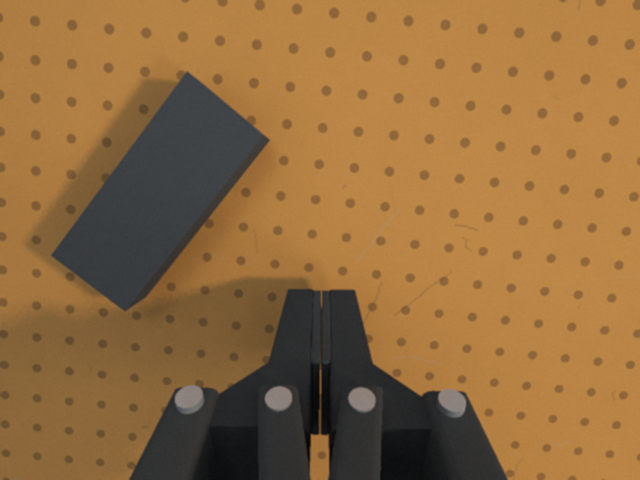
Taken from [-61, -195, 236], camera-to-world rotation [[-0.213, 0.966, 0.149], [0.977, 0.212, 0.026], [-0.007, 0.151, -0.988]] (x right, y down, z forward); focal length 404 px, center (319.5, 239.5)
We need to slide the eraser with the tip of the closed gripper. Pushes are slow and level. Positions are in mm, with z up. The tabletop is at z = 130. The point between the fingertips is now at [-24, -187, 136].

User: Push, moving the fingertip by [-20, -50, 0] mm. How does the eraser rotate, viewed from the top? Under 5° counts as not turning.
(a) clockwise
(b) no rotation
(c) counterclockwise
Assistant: a
